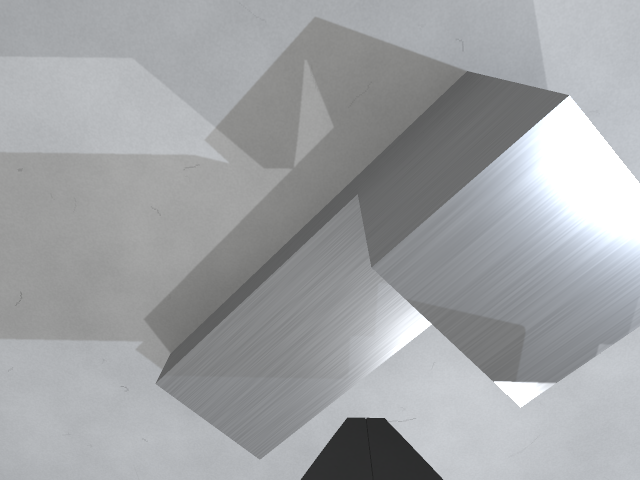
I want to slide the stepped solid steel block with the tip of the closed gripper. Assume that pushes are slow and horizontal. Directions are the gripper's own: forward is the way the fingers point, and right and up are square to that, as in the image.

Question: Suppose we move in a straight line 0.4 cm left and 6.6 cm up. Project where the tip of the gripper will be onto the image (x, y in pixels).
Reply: [361, 157]

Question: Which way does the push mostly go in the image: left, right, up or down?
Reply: up

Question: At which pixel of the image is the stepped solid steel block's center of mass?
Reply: [411, 263]

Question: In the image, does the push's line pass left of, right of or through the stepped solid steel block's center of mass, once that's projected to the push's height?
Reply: Left of it

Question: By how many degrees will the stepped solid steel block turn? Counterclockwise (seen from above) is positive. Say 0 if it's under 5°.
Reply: -11

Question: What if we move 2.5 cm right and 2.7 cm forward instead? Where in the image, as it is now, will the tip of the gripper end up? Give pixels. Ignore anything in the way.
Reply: [445, 364]

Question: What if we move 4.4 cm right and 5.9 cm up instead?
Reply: [612, 195]

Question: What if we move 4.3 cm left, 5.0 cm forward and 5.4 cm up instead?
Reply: [211, 156]

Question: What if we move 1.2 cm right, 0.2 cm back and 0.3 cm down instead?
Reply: [417, 451]

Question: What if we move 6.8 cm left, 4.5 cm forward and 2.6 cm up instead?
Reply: [132, 249]

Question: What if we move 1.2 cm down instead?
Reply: [362, 470]
